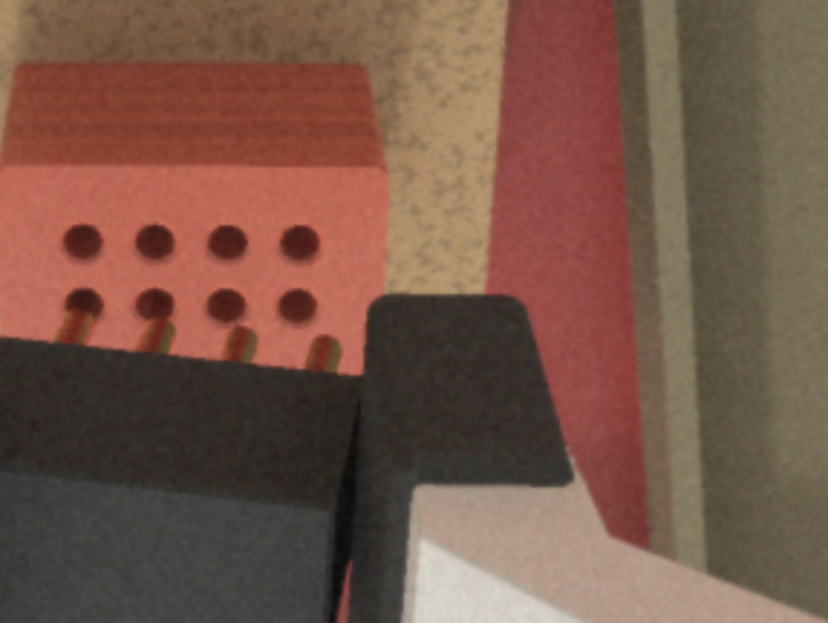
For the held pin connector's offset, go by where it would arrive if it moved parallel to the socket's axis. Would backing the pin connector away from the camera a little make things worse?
No

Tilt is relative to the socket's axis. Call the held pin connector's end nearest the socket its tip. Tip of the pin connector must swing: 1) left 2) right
1

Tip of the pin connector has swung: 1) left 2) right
2

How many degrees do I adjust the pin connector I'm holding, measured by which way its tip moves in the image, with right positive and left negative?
-11°
